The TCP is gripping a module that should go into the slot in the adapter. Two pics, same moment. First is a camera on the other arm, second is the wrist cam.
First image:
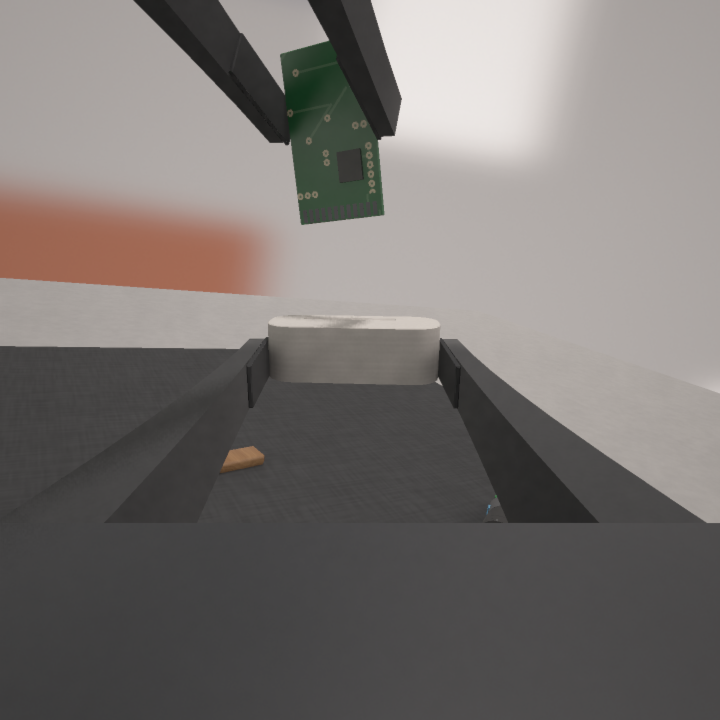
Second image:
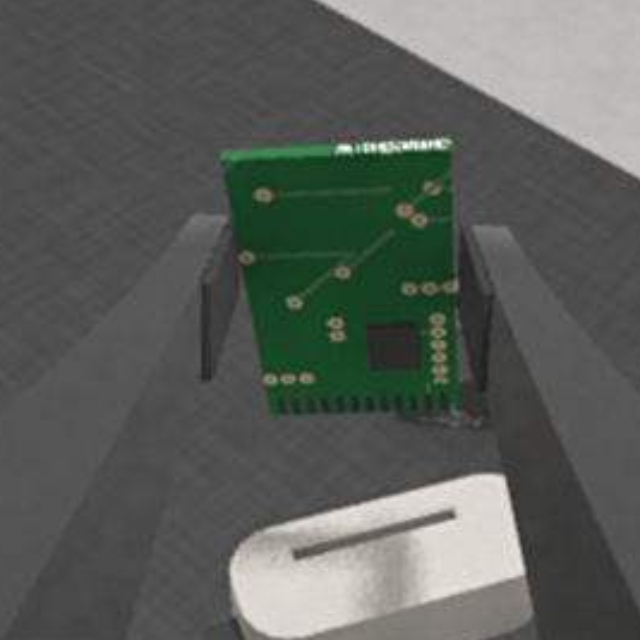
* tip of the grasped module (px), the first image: x=341, y=220
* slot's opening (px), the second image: x=375, y=532
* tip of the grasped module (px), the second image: x=364, y=409

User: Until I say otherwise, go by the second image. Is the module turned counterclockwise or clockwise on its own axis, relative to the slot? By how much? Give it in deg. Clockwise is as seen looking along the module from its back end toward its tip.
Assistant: clockwise, 20°

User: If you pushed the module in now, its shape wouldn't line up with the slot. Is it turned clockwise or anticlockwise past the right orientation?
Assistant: It's turned clockwise past it.
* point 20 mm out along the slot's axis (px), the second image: x=381, y=449

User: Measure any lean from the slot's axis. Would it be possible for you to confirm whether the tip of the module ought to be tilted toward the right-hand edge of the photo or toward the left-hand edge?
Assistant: It ought to be tilted toward the left-hand edge.

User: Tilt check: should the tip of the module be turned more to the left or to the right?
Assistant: left
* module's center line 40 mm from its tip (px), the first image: x=325, y=67

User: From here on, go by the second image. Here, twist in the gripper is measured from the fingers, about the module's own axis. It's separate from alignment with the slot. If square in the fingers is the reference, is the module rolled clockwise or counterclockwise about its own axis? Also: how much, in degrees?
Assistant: 0°
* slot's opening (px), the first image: x=349, y=318
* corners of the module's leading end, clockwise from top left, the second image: x=271, y=408, x=458, y=402, x=458, y=411, x=270, y=417
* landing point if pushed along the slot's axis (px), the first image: x=341, y=318
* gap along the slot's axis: 28.4 mm
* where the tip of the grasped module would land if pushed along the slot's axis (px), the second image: x=357, y=531
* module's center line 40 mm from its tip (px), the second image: x=339, y=188
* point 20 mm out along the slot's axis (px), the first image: x=350, y=250

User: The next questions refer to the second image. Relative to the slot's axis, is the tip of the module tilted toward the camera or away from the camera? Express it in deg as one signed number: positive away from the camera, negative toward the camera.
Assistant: 2

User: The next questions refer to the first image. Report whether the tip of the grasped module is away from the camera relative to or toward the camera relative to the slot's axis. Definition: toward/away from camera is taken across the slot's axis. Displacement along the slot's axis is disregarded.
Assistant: away
